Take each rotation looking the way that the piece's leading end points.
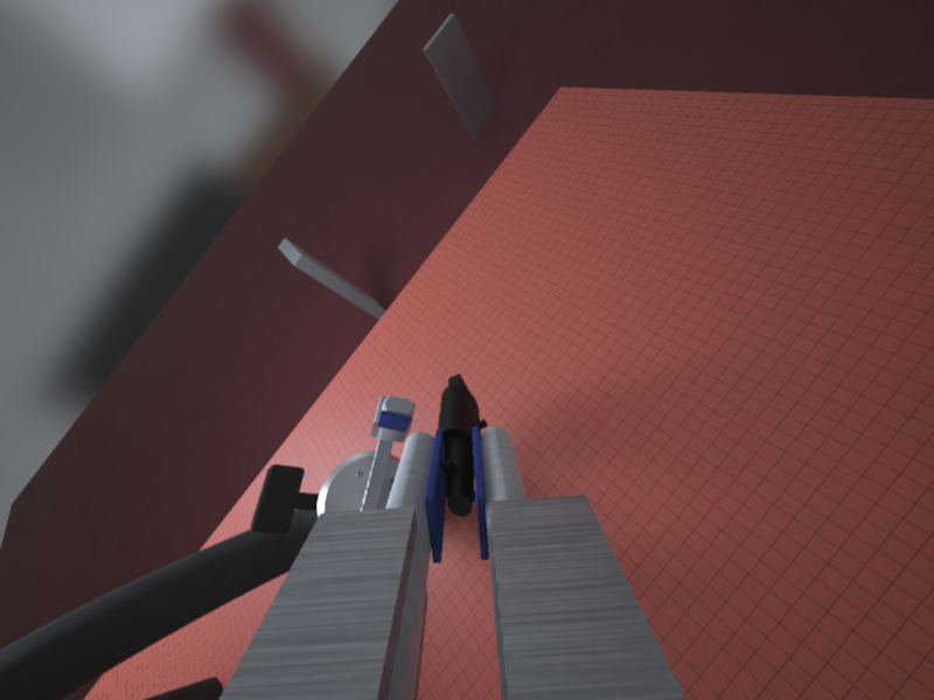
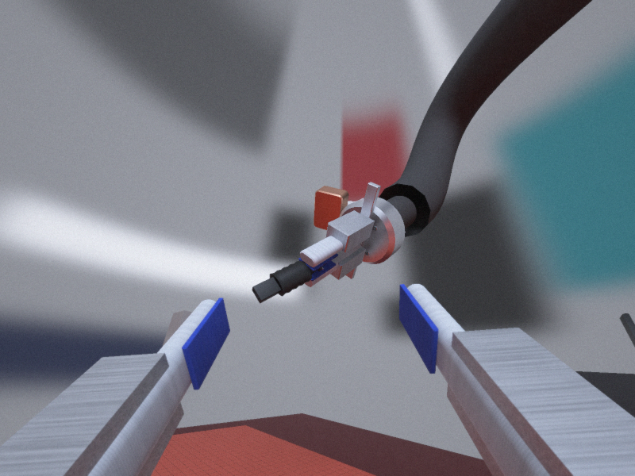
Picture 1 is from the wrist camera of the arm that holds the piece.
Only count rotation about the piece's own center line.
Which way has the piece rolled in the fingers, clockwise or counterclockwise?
Counterclockwise
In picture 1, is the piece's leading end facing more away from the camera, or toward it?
Away
